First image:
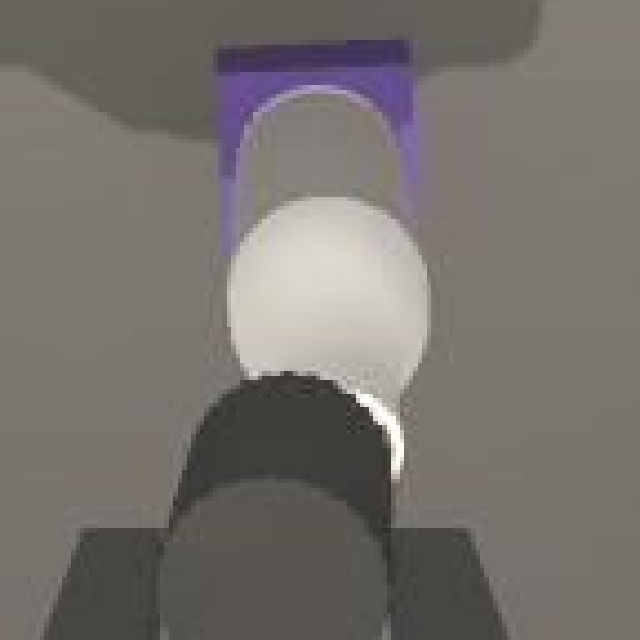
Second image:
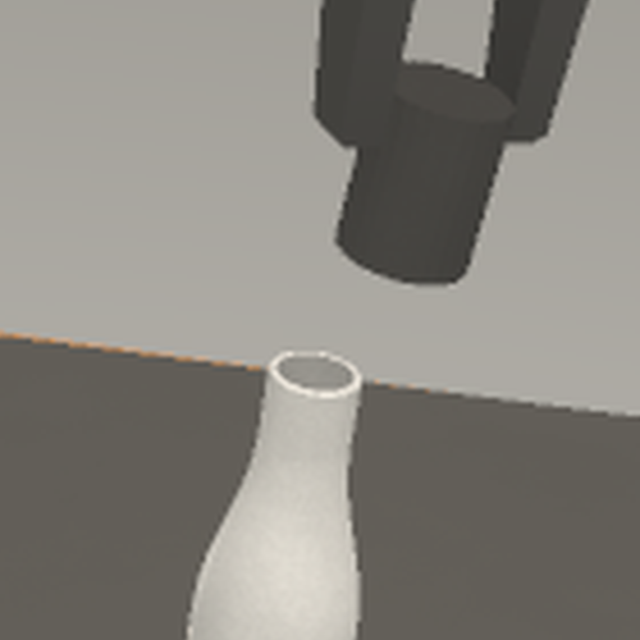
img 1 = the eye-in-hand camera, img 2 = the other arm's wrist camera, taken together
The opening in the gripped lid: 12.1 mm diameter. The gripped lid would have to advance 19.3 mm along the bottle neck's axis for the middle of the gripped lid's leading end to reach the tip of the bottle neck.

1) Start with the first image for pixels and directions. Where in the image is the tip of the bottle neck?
(339, 451)
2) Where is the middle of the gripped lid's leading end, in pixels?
(290, 470)
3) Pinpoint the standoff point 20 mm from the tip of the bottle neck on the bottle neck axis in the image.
(347, 562)
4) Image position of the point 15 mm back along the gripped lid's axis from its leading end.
(277, 554)
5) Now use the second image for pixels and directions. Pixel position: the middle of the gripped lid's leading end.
(401, 252)
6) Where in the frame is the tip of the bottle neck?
(315, 372)
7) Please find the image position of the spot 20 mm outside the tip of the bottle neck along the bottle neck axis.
(340, 222)
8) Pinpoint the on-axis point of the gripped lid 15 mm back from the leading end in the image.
(434, 135)
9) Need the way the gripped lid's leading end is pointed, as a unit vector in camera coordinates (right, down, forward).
[-0.28, 0.84, 0.47]
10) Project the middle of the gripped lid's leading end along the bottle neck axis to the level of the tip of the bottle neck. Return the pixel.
(375, 398)
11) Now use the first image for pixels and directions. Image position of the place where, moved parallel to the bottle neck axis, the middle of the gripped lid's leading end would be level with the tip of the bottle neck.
(288, 372)
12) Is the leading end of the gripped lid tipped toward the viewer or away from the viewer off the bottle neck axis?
away
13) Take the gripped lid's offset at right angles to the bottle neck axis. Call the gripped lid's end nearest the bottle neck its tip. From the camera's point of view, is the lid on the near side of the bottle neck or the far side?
The near side.
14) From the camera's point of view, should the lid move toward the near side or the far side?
Toward the far side.
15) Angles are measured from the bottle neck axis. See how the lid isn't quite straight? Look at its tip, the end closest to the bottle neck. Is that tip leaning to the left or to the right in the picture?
Right
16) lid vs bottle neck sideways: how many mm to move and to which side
4 mm, right
